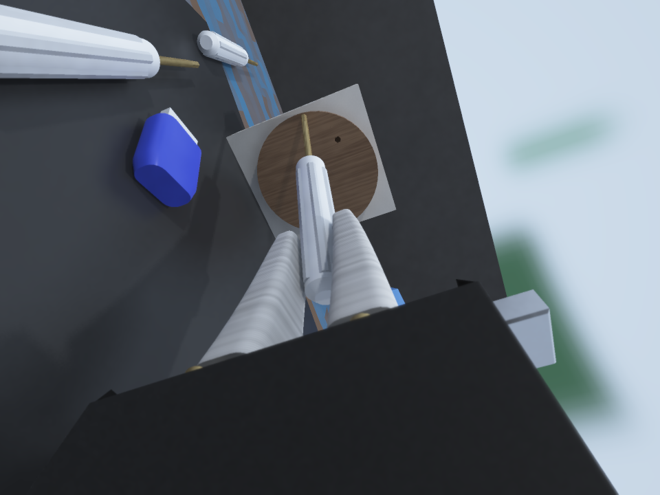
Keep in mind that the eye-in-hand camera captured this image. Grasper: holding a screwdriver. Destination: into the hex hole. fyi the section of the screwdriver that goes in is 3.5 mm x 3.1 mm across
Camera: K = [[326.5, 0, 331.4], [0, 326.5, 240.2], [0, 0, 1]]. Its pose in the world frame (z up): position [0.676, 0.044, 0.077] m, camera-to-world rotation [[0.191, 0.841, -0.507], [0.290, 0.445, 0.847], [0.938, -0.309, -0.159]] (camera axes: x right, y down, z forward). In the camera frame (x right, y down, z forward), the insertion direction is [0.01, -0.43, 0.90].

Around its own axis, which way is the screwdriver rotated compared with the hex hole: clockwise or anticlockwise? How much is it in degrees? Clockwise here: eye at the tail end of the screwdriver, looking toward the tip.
Can't tell exactly from this view: somewhere between 7° clockwise and 35° anticlockwise. I'd look again from closer, or from another side.

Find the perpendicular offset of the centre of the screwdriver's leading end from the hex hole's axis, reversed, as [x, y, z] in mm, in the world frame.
[11.6, 16.4, 14.6]

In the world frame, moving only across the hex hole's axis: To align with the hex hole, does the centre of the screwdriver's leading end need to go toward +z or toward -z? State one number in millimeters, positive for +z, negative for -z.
14.6

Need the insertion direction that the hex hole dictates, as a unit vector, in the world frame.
[-0.82, 0.58, 0.00]

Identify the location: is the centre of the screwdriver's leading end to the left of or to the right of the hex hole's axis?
left

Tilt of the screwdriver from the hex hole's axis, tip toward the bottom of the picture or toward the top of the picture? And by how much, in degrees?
20° up

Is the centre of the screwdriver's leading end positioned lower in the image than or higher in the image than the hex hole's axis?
higher

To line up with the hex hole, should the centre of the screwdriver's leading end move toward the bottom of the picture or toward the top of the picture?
down

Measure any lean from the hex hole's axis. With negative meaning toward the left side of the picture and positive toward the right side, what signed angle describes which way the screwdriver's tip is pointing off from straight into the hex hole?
-7°
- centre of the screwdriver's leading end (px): [303, 116]
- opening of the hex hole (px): [337, 139]
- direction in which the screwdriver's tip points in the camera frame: [-0.12, -0.70, 0.70]
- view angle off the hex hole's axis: 8°

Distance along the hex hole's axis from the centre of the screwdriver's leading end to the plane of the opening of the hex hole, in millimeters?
Hard to tell from nearly end-on: roughly 0 to 13 mm. A look from the side would settle it.
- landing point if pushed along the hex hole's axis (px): [303, 116]
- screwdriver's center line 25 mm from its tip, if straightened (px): [299, 120]
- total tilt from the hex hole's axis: 21°
